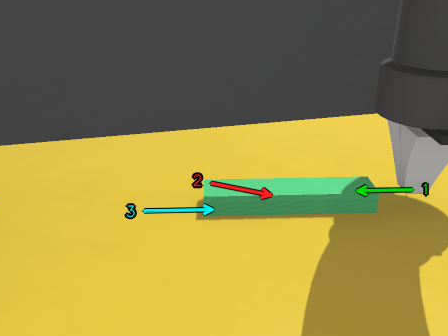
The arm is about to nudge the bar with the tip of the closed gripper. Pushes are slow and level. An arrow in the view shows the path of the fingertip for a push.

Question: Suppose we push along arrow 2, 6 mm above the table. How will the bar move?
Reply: It slides, and turns counterclockwise by about 15° (seen from above).
